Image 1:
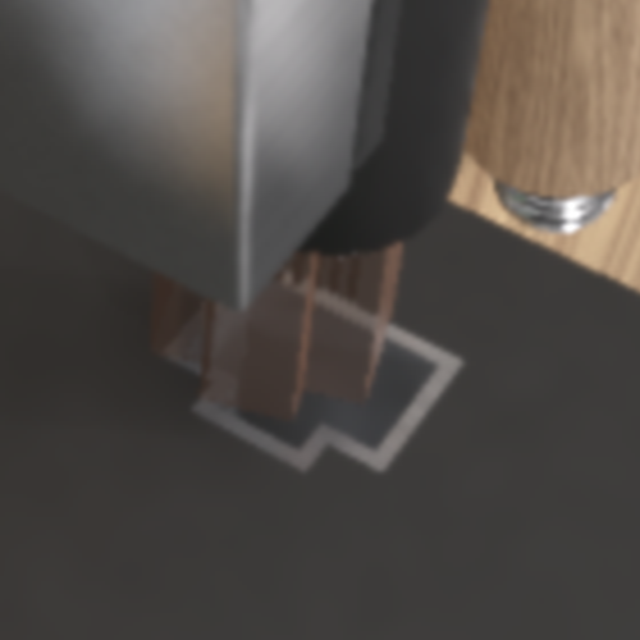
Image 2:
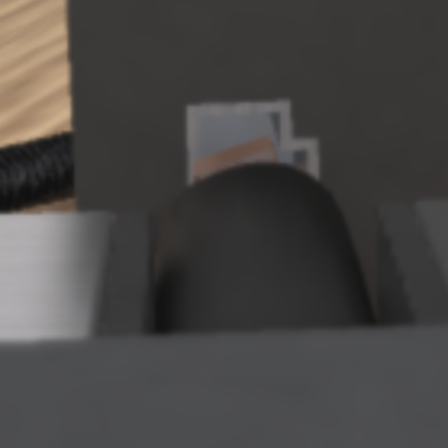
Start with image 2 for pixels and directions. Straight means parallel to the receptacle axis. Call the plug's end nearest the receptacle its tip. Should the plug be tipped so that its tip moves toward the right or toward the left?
Its tip should move toward the left.

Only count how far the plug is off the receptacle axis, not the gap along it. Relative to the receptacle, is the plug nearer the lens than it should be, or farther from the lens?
Farther

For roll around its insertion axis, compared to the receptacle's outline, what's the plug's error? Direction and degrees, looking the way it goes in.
Counterclockwise 17°

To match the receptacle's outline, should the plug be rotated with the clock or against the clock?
with
